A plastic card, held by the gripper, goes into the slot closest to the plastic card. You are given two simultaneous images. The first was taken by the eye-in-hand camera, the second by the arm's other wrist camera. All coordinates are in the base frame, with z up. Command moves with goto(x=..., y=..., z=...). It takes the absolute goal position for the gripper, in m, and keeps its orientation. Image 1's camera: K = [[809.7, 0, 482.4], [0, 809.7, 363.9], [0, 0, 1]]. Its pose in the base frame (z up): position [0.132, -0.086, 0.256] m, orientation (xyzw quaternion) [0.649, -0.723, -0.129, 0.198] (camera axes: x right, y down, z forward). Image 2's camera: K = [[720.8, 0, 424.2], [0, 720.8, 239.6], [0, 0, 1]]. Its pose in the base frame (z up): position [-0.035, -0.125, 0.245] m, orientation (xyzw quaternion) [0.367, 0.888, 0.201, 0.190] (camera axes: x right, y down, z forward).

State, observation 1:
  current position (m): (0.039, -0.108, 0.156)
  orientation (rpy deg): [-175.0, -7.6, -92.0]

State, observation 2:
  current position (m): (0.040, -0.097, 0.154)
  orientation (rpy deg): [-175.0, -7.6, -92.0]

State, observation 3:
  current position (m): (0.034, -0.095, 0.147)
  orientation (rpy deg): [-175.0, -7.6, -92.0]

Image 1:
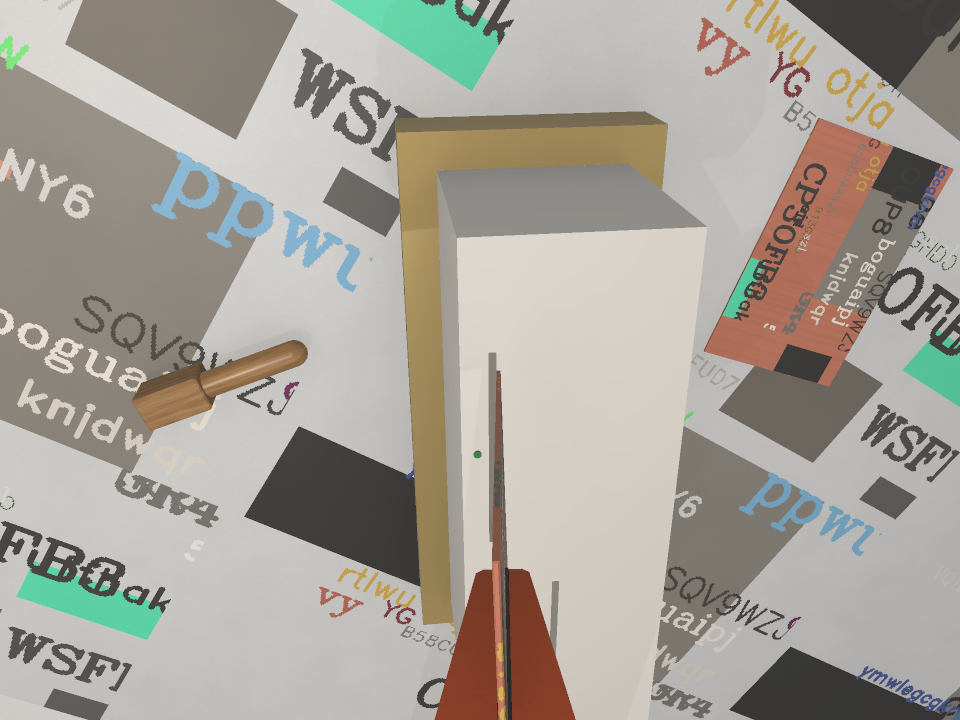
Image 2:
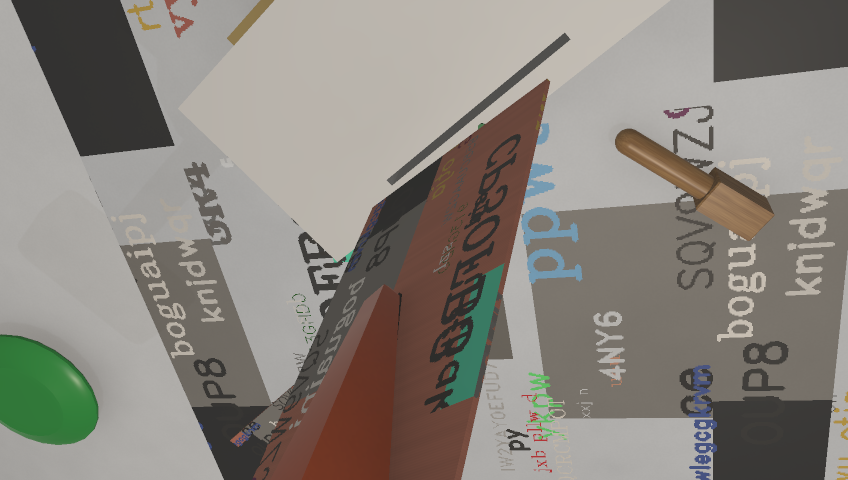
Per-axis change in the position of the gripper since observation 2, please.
(-0.006, 0.002, -0.007)
